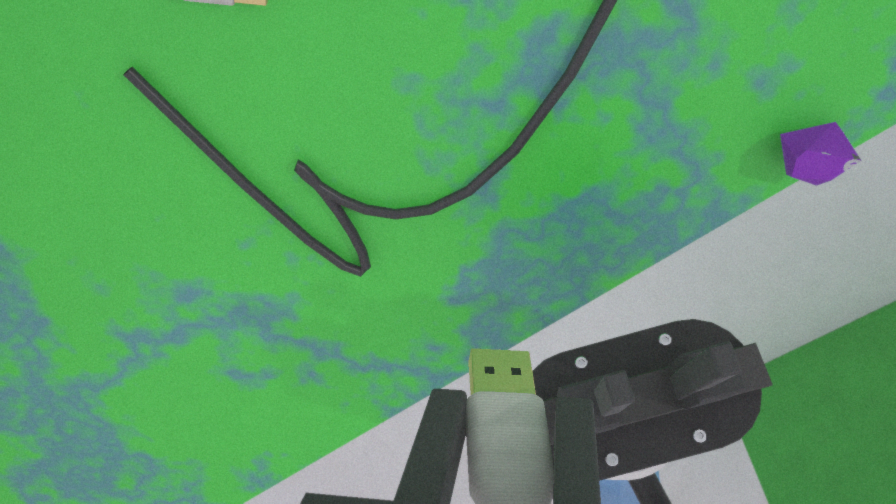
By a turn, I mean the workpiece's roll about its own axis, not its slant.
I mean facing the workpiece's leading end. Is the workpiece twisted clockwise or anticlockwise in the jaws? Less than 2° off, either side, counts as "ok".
anticlockwise
